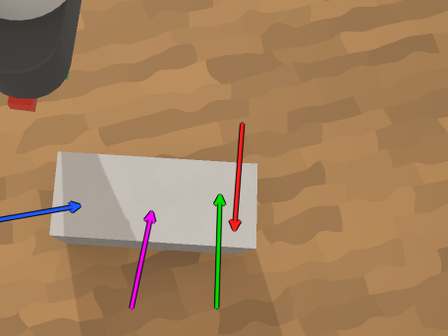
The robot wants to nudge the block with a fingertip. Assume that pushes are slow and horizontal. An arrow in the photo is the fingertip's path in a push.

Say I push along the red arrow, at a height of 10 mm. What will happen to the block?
It slides, and turns clockwise by about 40° (seen from above).
